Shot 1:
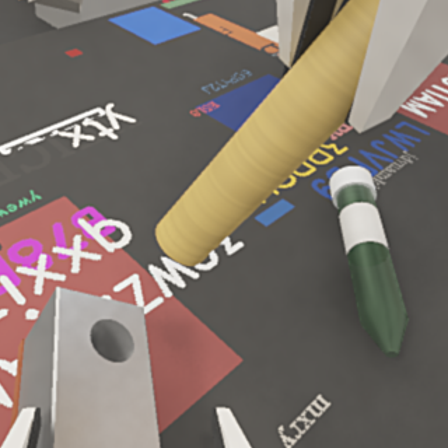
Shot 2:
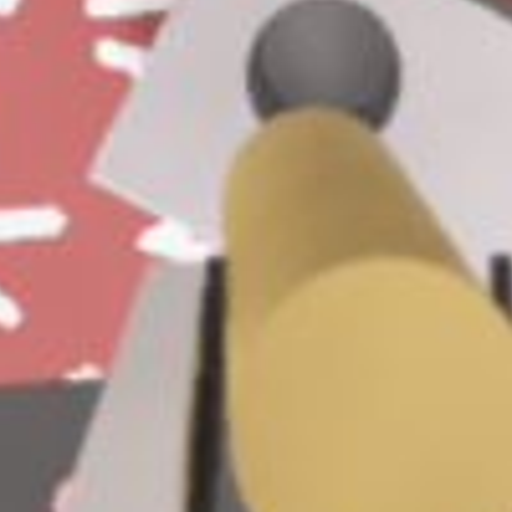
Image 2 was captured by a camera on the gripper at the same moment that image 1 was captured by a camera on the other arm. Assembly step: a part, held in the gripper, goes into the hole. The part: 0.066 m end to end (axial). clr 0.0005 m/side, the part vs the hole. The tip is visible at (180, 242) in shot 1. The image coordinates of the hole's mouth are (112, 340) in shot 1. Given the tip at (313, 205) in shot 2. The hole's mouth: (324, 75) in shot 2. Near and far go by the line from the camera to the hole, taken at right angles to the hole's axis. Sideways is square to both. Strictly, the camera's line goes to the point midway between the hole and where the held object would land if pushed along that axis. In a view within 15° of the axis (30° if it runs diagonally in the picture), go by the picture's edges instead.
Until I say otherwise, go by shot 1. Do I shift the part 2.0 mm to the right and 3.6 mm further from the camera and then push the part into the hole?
No. Tilt the part's rear end 4 degrees to the left, pivoting on its tip. Then make that move, and slide it straight in.

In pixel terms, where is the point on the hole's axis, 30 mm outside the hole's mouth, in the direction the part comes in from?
(162, 278)

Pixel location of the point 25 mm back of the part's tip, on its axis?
(250, 167)

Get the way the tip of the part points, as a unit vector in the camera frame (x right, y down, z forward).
[-0.48, 0.63, 0.61]

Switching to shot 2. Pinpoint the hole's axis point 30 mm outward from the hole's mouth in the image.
(318, 117)

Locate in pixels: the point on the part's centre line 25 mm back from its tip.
(333, 264)

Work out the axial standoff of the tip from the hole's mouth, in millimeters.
44.8

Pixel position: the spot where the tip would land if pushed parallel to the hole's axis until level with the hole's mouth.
(323, 123)

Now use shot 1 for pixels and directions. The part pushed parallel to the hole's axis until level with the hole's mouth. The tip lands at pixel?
(100, 343)

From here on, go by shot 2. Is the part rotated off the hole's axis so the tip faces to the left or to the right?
left

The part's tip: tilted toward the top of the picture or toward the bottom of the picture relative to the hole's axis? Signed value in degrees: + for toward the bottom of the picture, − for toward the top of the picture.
1
